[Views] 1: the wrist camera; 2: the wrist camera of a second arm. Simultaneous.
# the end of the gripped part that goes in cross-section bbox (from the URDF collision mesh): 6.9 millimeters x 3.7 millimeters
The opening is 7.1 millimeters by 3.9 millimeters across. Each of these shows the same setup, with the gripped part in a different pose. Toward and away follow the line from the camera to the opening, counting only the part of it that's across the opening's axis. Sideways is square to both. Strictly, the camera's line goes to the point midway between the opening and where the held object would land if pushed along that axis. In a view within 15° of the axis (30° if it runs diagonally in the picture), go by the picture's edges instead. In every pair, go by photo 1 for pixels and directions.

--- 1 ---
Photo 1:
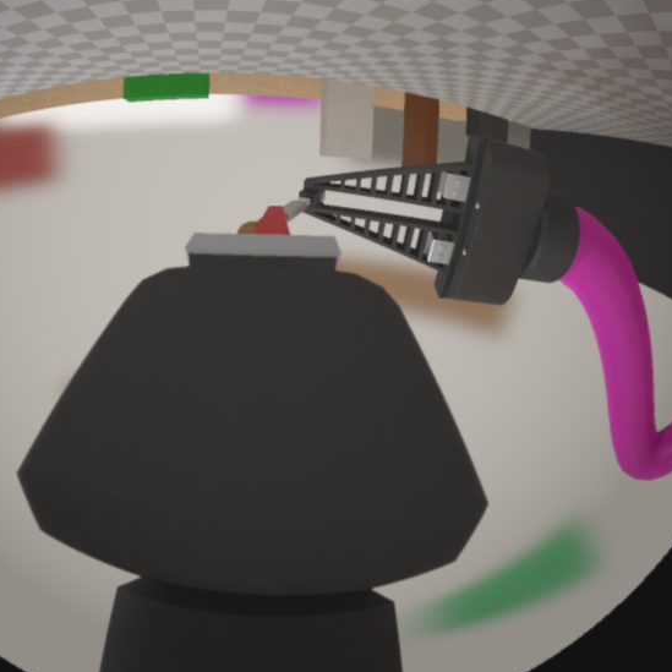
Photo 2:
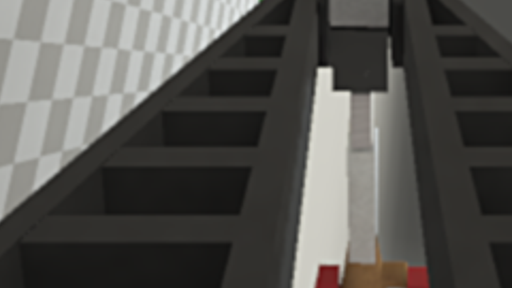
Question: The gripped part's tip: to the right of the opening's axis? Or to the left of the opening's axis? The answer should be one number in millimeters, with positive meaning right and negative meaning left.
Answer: 0
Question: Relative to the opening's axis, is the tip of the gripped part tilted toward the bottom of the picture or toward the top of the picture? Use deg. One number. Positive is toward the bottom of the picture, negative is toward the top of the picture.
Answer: 0.0
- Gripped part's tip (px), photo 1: [305, 200]
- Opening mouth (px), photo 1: [306, 199]
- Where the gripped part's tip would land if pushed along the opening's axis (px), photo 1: [306, 199]

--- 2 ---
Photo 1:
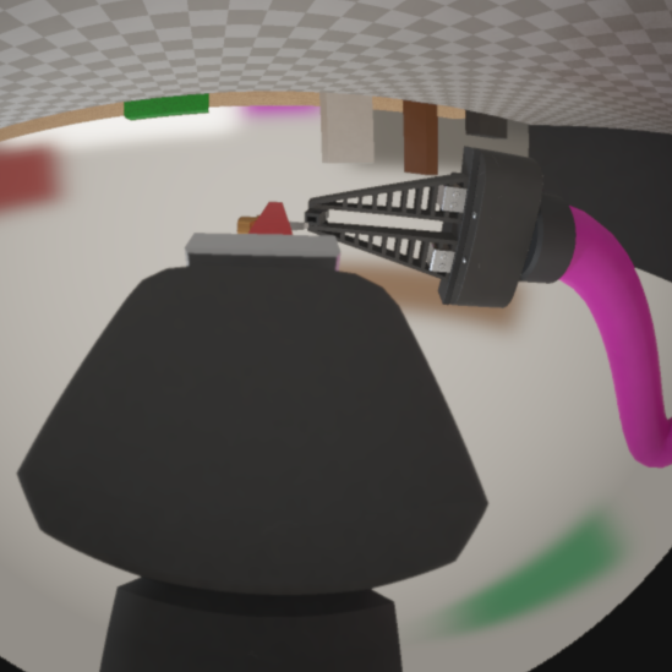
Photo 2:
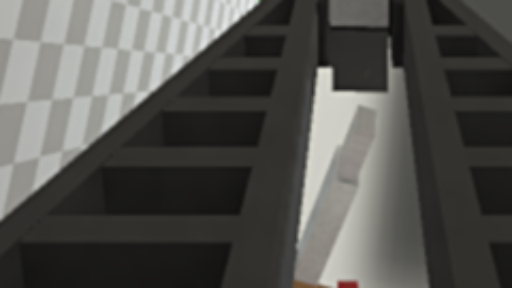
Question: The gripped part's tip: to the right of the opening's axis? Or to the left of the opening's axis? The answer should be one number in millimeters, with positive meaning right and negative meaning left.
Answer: -2
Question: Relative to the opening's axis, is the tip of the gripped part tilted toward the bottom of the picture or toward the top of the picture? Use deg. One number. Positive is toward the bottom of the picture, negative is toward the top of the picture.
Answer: 18.1
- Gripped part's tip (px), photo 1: [303, 225]
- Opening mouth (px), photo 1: [311, 219]
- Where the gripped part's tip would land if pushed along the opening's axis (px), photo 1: [309, 220]

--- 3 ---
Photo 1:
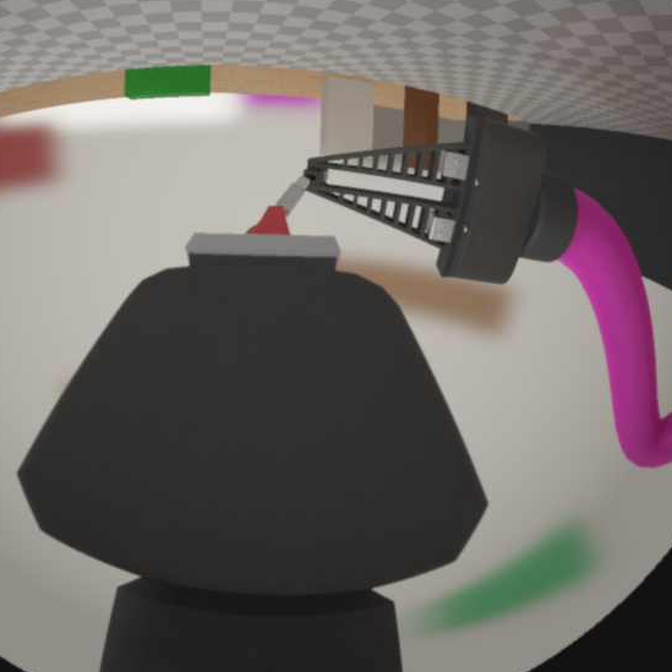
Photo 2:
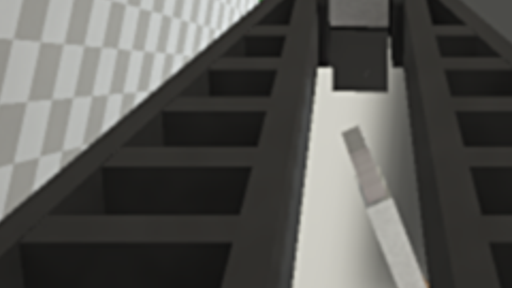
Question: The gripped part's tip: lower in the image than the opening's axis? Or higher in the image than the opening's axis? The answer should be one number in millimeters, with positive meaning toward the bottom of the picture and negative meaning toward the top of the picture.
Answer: -1
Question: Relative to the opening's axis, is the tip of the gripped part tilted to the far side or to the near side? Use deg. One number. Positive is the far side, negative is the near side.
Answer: -8.6
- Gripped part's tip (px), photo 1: [304, 179]
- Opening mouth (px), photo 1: [310, 177]
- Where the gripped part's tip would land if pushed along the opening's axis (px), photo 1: [311, 175]

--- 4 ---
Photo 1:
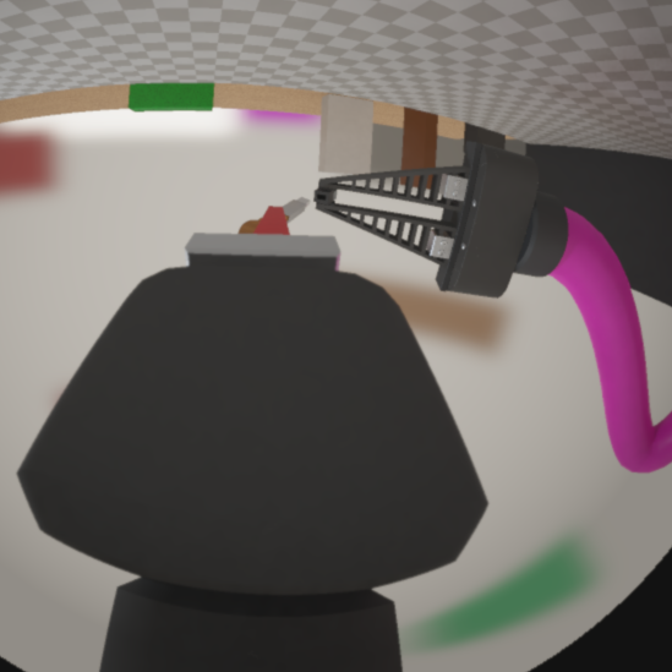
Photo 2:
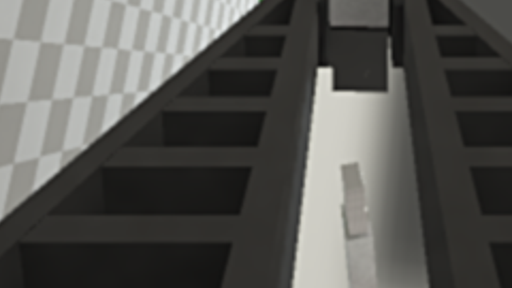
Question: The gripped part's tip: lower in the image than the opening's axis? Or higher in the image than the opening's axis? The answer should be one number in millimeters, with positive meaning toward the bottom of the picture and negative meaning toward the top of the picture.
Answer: -3
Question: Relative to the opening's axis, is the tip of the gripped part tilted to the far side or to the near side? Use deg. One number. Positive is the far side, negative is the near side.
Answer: -2.0
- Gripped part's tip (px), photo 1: [305, 200]
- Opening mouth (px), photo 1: [321, 197]
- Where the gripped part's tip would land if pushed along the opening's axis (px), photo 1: [317, 194]

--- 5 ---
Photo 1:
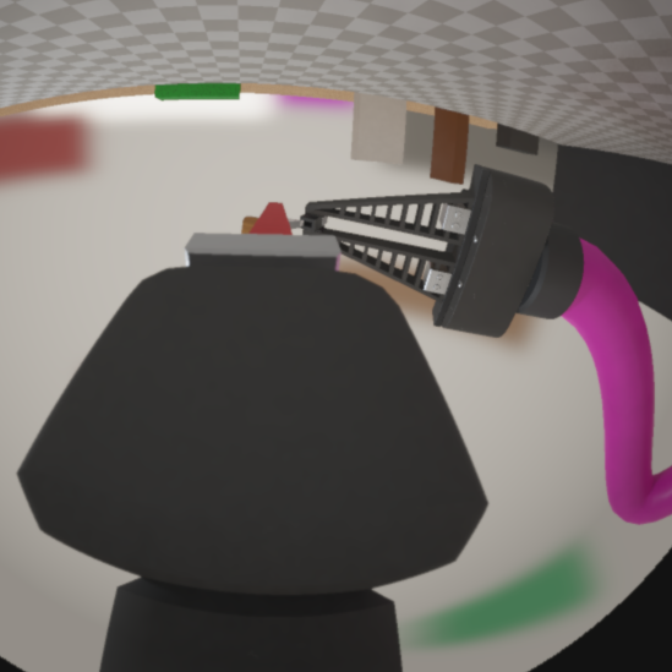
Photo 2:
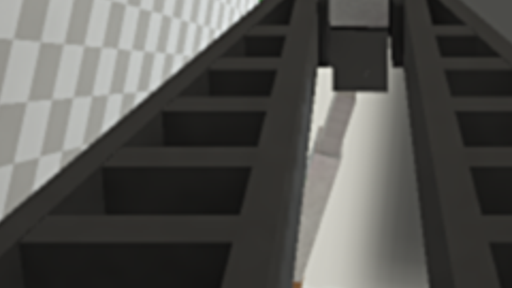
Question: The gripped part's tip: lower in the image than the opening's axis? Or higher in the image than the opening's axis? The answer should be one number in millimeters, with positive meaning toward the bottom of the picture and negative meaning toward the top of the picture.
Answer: -4
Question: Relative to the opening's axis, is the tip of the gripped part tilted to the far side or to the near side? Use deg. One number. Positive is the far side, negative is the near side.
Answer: 18.6
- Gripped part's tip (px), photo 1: [298, 222]
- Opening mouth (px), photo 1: [307, 224]
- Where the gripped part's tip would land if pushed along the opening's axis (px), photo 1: [302, 219]

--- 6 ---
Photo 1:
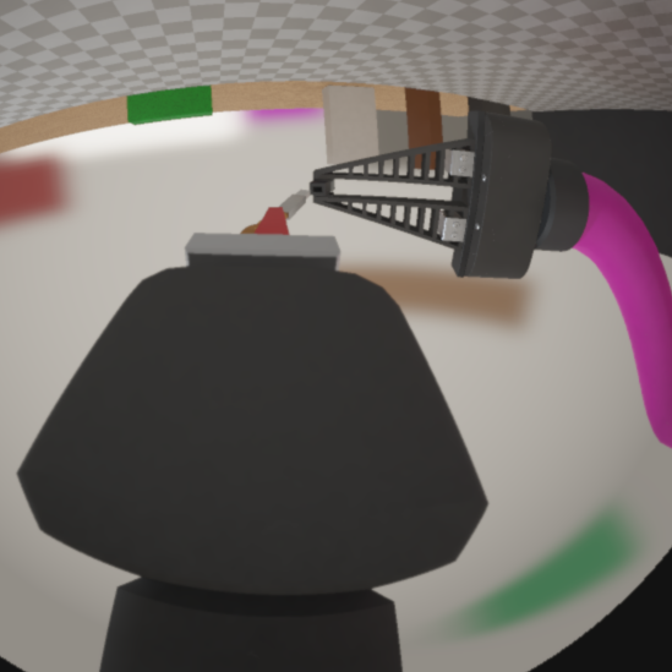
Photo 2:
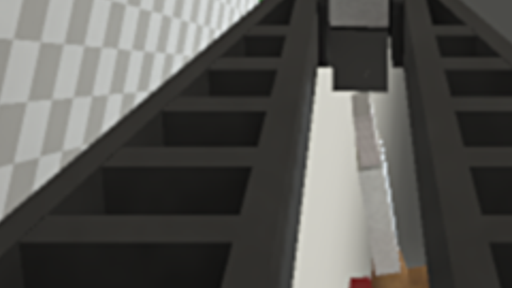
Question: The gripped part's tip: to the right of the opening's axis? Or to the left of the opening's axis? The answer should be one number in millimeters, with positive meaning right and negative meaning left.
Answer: -4
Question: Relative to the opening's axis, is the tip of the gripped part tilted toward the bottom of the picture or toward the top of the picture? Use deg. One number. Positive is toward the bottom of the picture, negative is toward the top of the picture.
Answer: -7.1
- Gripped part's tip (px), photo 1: [305, 192]
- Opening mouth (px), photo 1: [317, 189]
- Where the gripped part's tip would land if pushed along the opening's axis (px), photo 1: [311, 188]
